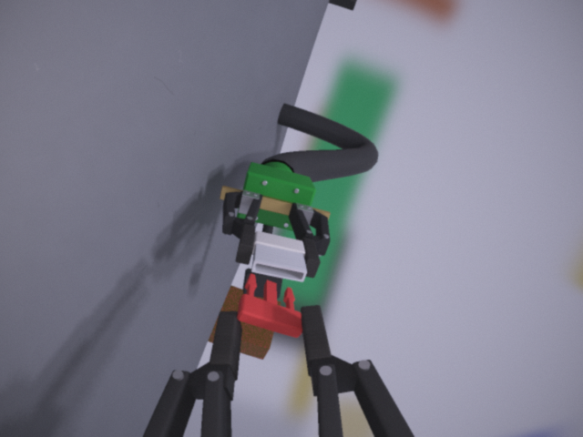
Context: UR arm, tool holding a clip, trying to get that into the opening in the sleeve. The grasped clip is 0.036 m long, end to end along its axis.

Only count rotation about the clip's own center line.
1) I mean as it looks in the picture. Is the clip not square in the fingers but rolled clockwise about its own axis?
yes
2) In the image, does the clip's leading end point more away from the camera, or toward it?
away
